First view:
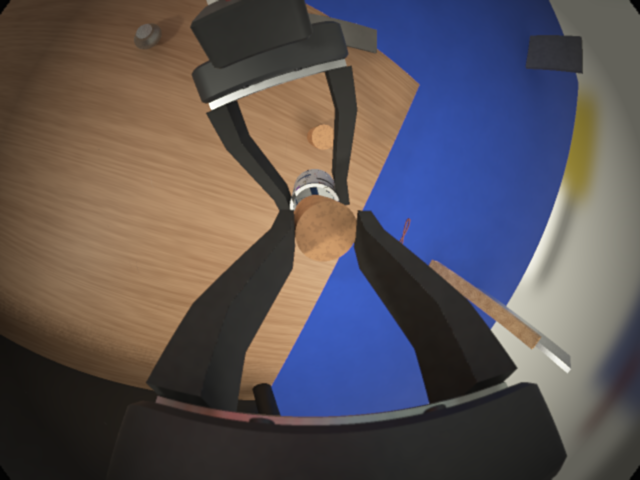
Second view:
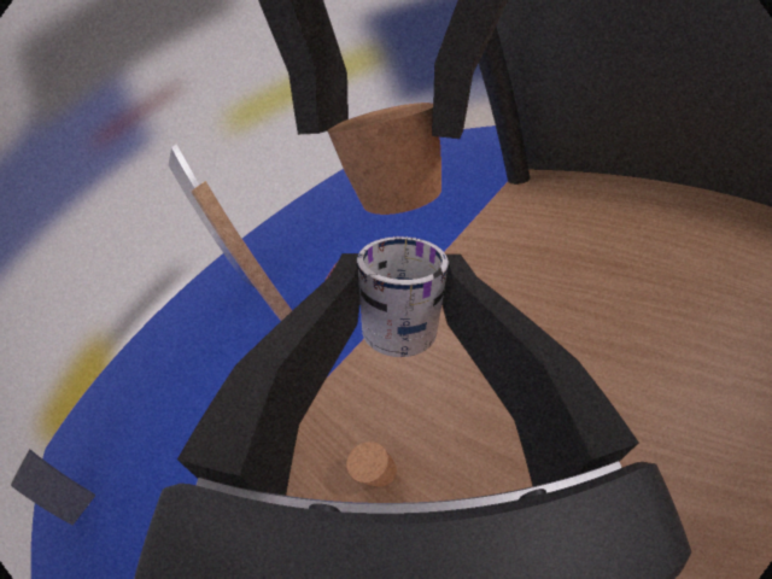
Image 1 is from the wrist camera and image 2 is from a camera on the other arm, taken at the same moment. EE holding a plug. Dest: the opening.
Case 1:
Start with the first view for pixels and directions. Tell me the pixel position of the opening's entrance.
(314, 207)

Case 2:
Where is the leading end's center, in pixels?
(315, 216)

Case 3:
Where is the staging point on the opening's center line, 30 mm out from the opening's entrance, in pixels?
(315, 225)

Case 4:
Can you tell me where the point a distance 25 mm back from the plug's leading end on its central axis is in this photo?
(325, 229)

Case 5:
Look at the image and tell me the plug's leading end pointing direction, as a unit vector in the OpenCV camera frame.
[-0.24, -0.39, 0.89]

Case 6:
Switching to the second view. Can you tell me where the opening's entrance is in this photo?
(402, 257)

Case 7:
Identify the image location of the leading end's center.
(401, 194)

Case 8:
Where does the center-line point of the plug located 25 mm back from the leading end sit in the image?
(384, 127)

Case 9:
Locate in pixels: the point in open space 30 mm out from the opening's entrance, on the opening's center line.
(405, 188)

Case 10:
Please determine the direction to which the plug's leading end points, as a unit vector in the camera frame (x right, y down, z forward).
[0.25, 0.72, 0.64]

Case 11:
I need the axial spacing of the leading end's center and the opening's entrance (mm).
29.9 mm

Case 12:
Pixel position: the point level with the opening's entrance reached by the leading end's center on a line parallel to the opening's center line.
(399, 265)

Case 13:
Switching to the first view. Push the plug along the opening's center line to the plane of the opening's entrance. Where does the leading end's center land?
(314, 199)

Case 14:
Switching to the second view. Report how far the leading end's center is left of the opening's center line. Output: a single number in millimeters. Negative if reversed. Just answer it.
1.3

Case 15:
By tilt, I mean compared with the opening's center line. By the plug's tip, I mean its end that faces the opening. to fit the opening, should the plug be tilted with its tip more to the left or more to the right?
left

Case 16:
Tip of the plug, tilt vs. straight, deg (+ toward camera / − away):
-5°

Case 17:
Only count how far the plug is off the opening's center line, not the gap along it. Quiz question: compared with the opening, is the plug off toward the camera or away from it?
Toward it

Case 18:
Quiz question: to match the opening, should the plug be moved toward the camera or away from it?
Away from it
